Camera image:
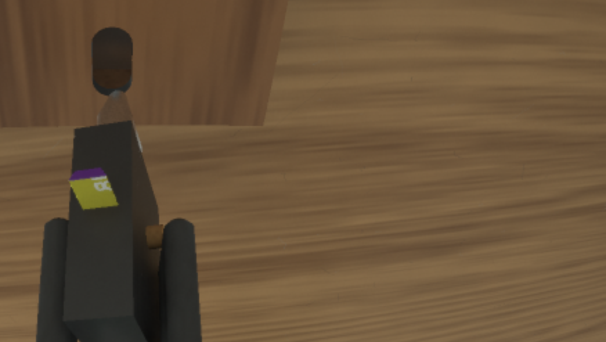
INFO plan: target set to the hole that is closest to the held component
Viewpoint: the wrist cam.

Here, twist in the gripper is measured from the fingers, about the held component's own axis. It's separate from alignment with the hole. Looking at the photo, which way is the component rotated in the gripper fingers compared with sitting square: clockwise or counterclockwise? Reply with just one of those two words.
counterclockwise

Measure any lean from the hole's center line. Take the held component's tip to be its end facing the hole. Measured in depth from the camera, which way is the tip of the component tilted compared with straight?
Toward the camera

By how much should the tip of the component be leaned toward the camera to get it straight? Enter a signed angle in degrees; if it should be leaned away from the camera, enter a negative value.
-9.0°

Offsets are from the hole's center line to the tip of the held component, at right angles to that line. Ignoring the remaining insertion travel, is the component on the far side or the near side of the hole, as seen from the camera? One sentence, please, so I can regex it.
It is on the far side.

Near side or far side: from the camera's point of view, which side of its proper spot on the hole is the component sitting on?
Far side

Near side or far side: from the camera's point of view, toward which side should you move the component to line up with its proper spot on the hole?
Near side

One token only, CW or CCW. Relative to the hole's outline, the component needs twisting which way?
CW

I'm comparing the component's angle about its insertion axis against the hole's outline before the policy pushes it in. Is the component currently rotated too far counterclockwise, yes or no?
Yes.

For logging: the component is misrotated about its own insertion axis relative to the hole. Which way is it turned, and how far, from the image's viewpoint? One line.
counterclockwise 12.8 degrees

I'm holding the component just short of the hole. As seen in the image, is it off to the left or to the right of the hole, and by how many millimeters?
To the right, 2 mm
